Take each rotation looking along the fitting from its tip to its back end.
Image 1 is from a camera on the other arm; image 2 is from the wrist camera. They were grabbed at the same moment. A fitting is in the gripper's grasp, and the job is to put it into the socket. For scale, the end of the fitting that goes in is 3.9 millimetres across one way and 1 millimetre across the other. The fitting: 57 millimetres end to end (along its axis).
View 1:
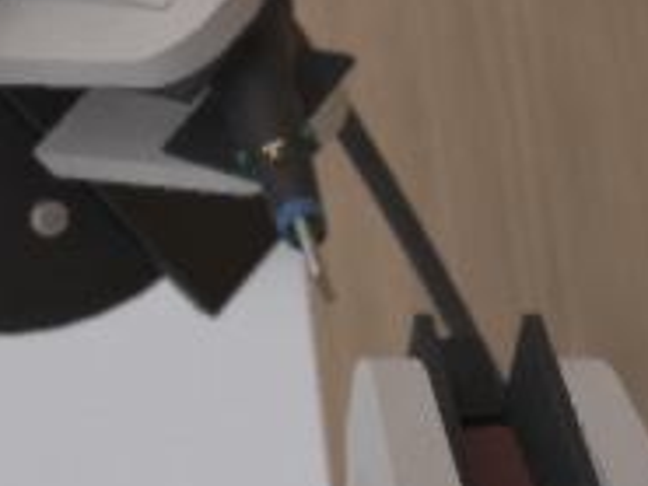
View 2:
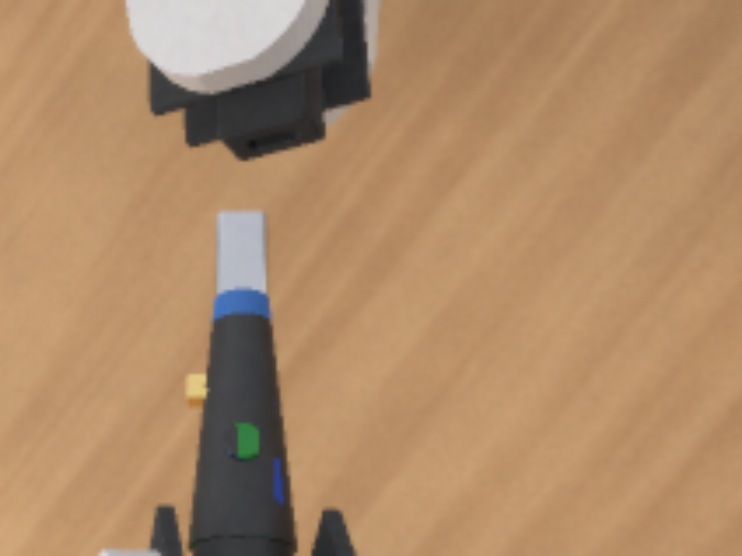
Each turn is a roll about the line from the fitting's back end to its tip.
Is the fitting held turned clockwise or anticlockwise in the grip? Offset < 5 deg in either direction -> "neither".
Clockwise
